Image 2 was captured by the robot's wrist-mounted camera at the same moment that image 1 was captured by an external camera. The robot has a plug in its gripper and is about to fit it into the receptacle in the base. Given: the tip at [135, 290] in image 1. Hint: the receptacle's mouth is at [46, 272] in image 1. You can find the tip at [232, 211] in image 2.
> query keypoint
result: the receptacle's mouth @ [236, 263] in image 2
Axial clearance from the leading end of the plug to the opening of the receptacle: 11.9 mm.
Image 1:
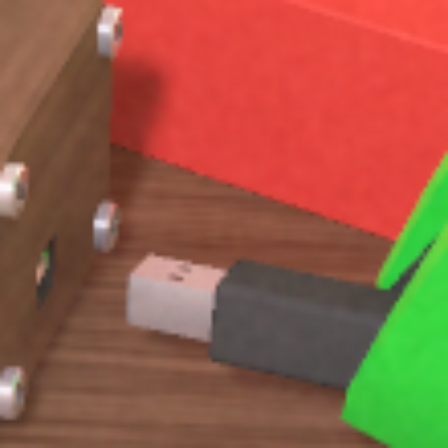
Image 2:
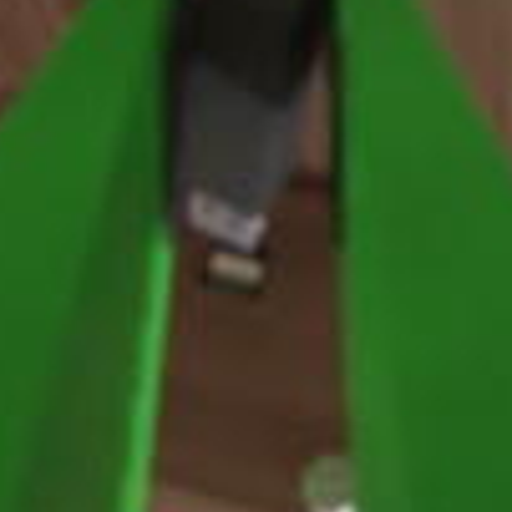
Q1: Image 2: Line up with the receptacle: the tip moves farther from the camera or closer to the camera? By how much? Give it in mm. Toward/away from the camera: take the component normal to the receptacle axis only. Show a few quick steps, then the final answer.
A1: Image 2: tip at [232, 211], receptacle at [236, 263]
Image 1: tip at [135, 290], receptacle at [46, 272]
Let g be the gap along the axis, d the offset away from image 2's camera, and s the offset to the right in image 2
s ≈ -0.7 mm
In image 2 it looks 6.0 mm out along the axis: 0.4 g + 0.91 d = 6.0
In image 1 it looks 11.9 mm out along the axis: 0.97 g + 0.18 d - 0.16 s = 11.9
Solving: g = 11.9 mm, d = 1.4 mm
So: Closer, 1.4 mm
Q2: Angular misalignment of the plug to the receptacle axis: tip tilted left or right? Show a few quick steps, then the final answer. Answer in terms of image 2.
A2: Tip at [232, 211]
30 mm back along its center line: [251, 84]
If it were straight, that would be at [234, 81]
The difference has a component of 17.2 px right
At about 9.32 px/mm, that's 17.2 / 9.32 = 1.8 mm
Its tail end leans asin(1.8 / 30) = 3° that way, so its tip points left
So: Left
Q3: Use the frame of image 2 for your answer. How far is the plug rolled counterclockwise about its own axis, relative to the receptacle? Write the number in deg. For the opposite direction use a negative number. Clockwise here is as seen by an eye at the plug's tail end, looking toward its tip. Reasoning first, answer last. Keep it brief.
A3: Across its tip, its midline runs from [203, 196] to [261, 226]
Matched to the receptacle, that would run from [201, 201] to [263, 220]
So it's rolled about 10° clockwise
So: -10
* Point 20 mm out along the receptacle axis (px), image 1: [194, 297]
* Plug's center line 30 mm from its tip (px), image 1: [356, 337]
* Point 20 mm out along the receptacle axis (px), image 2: [238, 189]
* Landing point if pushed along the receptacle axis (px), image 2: [231, 253]
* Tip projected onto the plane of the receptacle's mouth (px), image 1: [48, 275]
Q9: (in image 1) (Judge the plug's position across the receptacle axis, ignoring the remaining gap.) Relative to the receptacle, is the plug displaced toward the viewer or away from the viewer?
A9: Away from the viewer
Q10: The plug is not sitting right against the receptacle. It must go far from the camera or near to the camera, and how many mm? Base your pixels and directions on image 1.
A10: Near to the camera, by 1.5 mm.
